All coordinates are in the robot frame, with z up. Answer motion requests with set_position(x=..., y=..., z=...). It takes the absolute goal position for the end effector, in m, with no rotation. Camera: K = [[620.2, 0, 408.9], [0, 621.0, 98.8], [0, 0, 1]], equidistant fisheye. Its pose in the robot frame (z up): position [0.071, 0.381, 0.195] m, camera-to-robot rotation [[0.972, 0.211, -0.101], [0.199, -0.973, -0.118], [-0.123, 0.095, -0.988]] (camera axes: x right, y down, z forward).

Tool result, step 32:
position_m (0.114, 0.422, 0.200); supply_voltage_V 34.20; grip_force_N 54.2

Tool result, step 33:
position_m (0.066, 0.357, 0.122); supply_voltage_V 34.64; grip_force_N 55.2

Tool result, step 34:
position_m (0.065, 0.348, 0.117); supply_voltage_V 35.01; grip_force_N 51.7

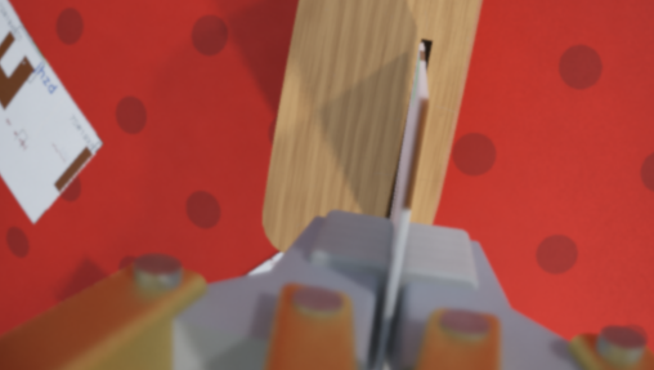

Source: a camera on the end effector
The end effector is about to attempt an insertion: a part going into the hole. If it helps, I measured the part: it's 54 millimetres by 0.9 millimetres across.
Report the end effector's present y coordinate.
0.348 m

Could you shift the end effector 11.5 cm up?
set_position(x=0.065, y=0.348, z=0.232)

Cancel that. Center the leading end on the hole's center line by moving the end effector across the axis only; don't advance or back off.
set_position(x=0.065, y=0.348, z=0.117)
